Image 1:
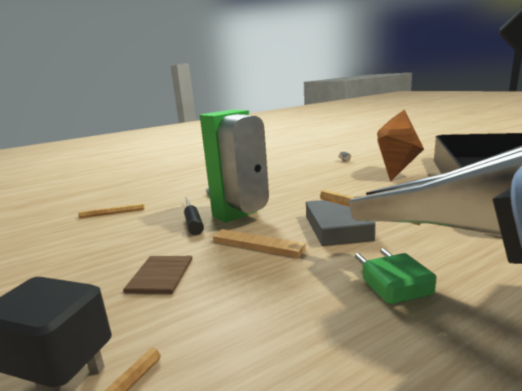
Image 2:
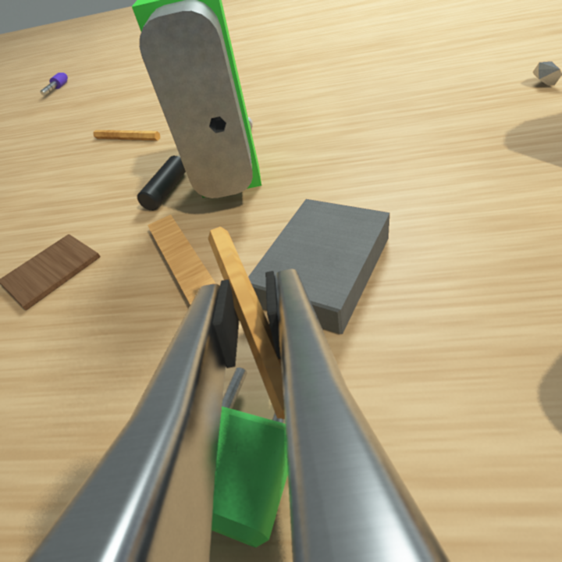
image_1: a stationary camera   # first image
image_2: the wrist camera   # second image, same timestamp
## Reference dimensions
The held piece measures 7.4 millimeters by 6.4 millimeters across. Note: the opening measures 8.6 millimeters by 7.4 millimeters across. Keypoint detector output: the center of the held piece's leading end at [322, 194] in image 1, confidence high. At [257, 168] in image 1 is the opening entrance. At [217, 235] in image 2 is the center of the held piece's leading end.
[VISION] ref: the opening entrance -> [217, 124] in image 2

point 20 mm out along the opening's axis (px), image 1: [272, 172]
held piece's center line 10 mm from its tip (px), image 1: [334, 197]
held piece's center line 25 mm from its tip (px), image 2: [239, 286]
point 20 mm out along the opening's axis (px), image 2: [217, 144]
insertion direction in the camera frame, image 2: [-0.10, -0.70, 0.70]
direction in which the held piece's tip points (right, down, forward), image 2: [-0.36, -0.70, 0.62]
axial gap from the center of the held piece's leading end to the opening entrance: 75 mm
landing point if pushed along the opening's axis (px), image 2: [219, 139]
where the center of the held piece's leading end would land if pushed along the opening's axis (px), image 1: [257, 176]

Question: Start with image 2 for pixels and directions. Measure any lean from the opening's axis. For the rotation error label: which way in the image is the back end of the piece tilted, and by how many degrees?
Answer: Right, 15°

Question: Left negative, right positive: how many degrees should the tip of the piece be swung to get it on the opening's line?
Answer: 15°

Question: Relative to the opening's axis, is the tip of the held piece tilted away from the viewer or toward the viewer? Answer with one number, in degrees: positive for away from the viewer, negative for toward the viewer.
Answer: -1

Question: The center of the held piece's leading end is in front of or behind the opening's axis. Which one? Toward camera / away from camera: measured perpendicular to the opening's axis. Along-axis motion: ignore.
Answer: behind
